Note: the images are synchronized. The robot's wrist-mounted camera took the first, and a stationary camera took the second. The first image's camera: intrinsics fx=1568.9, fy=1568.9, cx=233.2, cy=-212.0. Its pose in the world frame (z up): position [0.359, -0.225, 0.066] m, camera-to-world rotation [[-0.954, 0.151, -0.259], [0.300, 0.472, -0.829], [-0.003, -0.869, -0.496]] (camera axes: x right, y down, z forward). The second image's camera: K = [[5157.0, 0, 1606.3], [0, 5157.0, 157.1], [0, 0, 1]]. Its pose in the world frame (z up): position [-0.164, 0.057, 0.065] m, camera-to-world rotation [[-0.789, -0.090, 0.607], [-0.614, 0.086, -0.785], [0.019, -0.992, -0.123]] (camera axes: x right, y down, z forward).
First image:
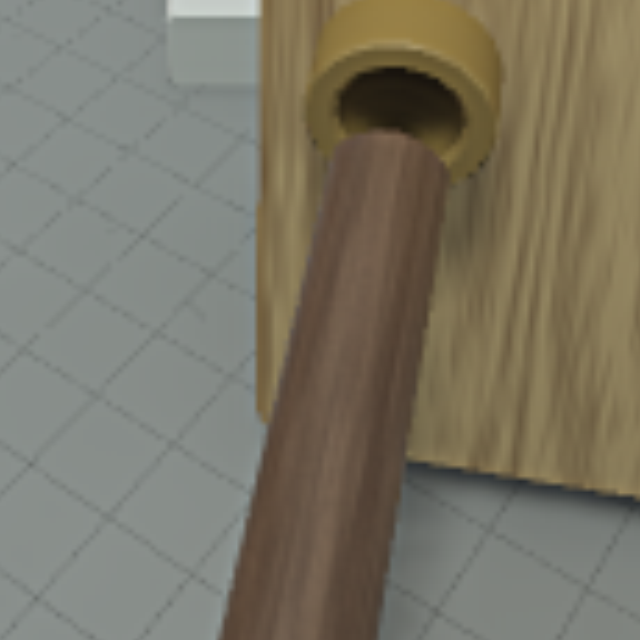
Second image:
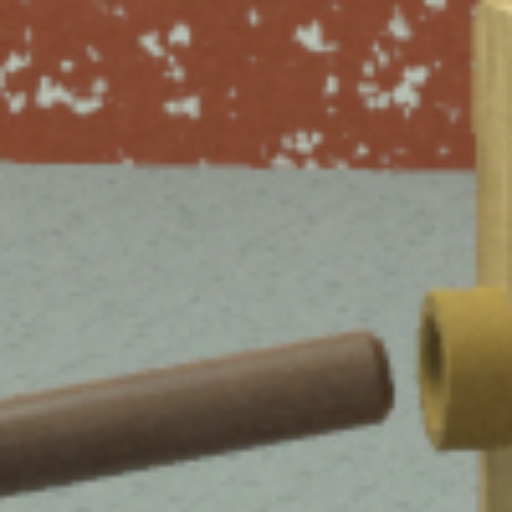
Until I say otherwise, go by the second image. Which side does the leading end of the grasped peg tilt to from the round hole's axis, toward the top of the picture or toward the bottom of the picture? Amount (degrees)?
8° up
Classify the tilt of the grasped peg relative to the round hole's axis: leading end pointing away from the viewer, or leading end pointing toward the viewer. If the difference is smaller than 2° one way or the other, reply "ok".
toward
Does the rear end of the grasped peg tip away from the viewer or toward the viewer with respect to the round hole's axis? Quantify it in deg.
4° away
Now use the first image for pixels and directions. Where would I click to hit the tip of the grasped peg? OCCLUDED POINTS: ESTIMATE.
(392, 157)
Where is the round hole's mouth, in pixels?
(399, 121)
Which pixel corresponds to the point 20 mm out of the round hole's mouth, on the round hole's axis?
(375, 276)
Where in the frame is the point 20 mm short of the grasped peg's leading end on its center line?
(356, 344)
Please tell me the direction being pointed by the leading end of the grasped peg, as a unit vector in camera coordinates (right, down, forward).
[0.23, -0.61, 0.76]
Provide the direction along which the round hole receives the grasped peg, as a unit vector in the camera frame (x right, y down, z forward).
[0.19, -0.49, 0.85]
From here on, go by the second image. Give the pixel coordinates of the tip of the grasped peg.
(387, 373)
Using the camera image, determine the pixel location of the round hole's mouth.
(432, 371)
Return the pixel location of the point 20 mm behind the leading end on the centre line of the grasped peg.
(214, 406)
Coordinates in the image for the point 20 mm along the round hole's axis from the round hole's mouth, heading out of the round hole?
(257, 379)
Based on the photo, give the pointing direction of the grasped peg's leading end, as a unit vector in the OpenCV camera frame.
[0.92, -0.18, 0.34]
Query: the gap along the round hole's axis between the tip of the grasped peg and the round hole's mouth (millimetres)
5.1
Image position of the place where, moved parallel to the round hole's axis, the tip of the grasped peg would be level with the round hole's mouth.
(431, 371)
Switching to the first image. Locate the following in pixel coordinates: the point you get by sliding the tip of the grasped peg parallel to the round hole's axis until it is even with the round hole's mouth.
(398, 121)
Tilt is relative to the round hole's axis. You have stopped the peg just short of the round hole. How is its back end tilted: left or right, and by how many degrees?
Left, 2°
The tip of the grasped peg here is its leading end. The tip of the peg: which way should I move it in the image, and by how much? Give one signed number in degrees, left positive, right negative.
2°
